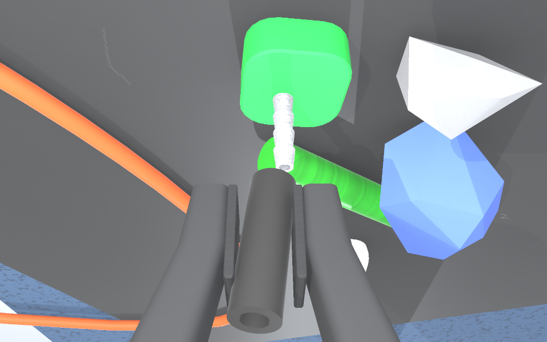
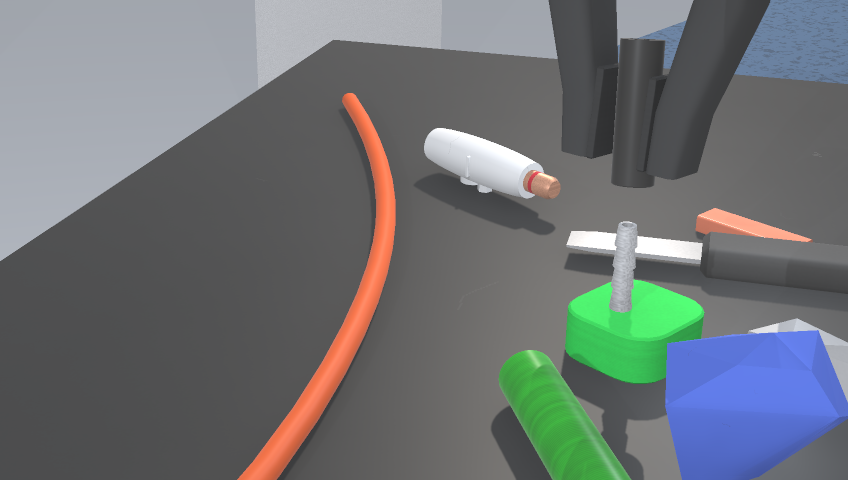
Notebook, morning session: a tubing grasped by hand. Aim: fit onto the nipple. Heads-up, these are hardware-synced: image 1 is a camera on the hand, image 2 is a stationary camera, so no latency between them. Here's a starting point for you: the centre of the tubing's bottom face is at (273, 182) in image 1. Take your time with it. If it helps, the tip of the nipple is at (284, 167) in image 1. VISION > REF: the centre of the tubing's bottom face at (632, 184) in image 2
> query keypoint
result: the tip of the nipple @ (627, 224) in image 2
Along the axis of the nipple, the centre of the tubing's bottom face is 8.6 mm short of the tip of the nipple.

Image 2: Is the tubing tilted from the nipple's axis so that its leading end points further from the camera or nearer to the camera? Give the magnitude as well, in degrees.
11.5° nearer

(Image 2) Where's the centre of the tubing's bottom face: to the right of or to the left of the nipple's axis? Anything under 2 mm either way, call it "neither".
neither

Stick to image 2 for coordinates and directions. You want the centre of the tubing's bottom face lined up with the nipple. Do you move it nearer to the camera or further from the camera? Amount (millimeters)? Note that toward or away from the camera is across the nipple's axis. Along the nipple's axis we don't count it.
7 mm nearer

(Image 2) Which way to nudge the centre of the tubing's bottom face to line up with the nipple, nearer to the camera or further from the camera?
nearer

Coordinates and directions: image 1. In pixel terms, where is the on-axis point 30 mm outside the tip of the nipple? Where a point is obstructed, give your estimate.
(287, 273)

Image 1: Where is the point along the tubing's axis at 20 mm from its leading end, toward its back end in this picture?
(264, 249)

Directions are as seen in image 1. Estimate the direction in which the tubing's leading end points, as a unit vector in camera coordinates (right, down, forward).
[0.10, -0.73, 0.68]

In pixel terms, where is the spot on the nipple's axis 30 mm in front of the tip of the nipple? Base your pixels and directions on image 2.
(638, 112)

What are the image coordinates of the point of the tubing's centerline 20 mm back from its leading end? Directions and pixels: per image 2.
(638, 107)

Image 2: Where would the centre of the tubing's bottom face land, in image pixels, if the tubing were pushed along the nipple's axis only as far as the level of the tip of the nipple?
(629, 215)

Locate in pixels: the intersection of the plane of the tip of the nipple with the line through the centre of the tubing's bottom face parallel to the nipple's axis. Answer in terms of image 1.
(273, 154)
